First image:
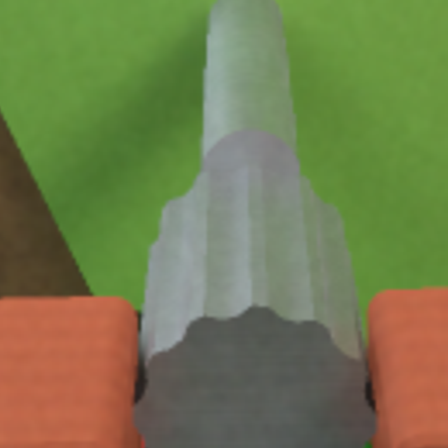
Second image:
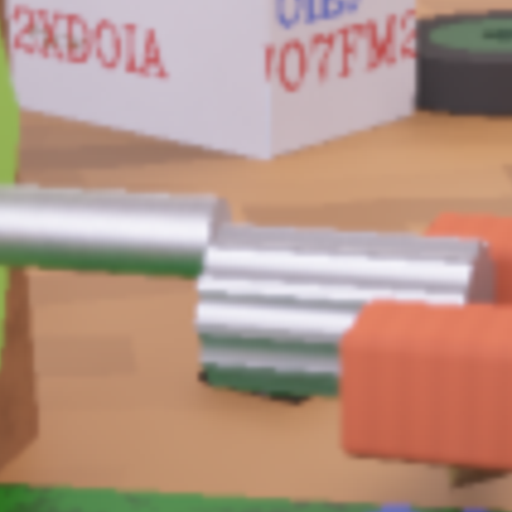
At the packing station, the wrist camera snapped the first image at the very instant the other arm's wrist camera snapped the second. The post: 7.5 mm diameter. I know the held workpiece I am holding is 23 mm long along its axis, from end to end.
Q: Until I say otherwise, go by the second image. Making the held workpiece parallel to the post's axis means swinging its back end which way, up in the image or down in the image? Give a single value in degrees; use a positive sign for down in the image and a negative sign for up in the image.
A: 0
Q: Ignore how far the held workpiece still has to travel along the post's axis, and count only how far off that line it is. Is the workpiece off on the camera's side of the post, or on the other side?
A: the other side
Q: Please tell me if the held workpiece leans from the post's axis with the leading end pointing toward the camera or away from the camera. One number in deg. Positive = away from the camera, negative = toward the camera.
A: 0
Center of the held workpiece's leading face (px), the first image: (250,255)
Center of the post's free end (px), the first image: (250,176)
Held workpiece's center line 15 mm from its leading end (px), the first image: (252,352)
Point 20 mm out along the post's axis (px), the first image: (254,298)
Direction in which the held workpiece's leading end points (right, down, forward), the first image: [0.01, -0.20, 0.98]
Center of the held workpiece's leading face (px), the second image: (223,306)
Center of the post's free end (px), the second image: (219,239)
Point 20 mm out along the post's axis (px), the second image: (439,252)
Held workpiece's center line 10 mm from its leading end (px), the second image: (329,314)
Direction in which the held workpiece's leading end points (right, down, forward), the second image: [-0.95, -0.10, 0.31]
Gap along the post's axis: 0.1 mm
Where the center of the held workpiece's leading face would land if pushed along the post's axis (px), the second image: (221,306)
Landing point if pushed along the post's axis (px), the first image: (250,255)
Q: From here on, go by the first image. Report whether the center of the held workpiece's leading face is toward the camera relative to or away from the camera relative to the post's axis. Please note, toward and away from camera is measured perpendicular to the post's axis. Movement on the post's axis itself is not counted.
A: Away
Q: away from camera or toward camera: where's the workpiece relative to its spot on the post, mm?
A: away from camera, 6.2 mm
